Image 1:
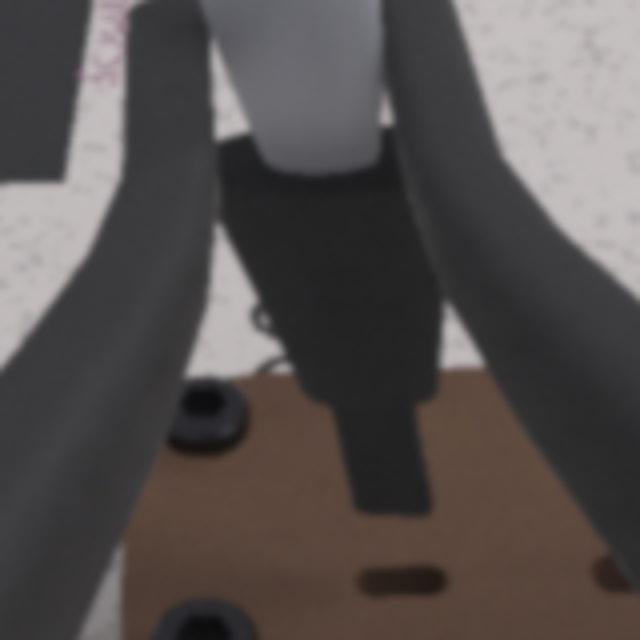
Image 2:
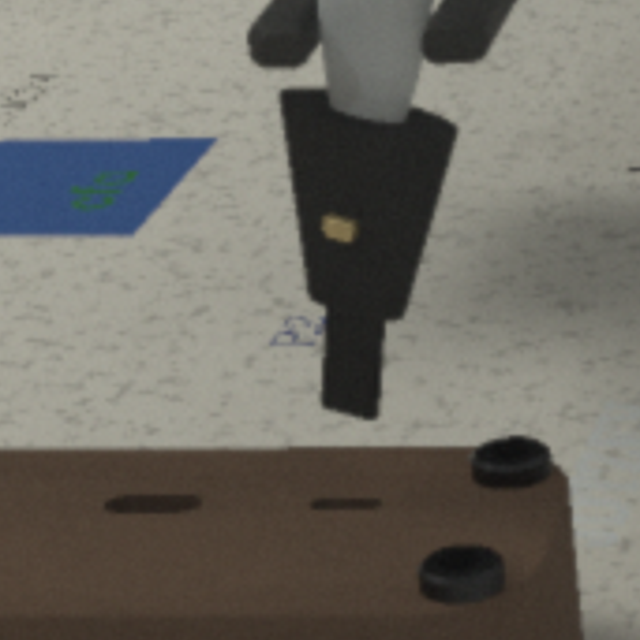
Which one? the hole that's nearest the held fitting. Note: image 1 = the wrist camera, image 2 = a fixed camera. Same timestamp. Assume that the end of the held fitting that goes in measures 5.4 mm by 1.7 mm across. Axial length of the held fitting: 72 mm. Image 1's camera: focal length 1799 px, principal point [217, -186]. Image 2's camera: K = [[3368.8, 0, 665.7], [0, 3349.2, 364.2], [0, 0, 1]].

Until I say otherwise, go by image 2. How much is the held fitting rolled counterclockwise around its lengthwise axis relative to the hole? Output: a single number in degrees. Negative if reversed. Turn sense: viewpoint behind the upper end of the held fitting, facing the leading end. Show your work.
Across its leading end, its midline runs from [321, 403] to [377, 419]
Matched to the hole, that would run from [318, 406] to [381, 415]
So it's rolled about 16° clockwise
Answer: -16
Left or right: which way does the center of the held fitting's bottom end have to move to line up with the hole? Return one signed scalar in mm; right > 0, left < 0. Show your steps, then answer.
Leading end at [349, 411], hole at [346, 503]
Gap along the axis ≈ 7.7 mm
Pushed straight in, it lands at [359, 495]
Its miss has a component of 13.7 px right
Scale that way ≈ 12.11 px/mm
Offset = 13.7 / 12.11 = 1.1 mm
Answer: -1.1
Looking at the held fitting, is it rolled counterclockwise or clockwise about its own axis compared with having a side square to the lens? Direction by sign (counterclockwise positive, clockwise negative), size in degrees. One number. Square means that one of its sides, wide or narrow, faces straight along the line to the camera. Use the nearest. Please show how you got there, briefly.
Across its leading end, its midline runs from [321, 403] to [377, 419]
Square to the camera, that would run from [317, 409] to [382, 413]
So it's rolled about 28° clockwise
Answer: -28
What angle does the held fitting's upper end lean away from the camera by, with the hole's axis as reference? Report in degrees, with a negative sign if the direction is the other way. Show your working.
If it were straight, the held fitting would be seen about 67° from end-on
It's seen about 65° from end-on
Its upper end leans 67 - 65 = 2° closer to the camera, so its leading end points farther from the camera
Answer: -2
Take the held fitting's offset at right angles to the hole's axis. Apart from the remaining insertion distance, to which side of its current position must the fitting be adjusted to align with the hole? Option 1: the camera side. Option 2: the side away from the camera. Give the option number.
1
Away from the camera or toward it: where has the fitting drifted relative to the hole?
Away from it
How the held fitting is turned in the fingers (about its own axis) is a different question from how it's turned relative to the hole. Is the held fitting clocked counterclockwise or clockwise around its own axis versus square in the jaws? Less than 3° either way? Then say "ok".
clockwise
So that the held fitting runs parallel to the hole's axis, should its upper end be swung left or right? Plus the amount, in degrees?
9° left
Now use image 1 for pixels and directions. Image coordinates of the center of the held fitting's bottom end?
[393, 506]
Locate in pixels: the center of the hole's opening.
[401, 580]
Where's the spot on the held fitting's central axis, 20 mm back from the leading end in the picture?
[340, 248]
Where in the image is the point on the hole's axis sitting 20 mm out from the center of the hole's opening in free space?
[405, 332]
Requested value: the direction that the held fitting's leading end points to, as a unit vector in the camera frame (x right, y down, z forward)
[0.19, 0.90, 0.38]
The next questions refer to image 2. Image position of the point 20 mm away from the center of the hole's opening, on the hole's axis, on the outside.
[320, 280]
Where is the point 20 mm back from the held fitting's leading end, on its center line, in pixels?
[363, 186]
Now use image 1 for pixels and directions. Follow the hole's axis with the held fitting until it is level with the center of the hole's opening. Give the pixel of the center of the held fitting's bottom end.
[392, 599]
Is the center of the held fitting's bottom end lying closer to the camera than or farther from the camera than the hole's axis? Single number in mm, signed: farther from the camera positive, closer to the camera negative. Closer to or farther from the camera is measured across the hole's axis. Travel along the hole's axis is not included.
-1.6
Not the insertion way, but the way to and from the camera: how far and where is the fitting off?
1.6 mm too close to the camera
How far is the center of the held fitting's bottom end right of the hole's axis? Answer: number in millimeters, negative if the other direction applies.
-0.6
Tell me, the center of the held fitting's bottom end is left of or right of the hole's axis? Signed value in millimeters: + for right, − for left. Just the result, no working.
-0.6
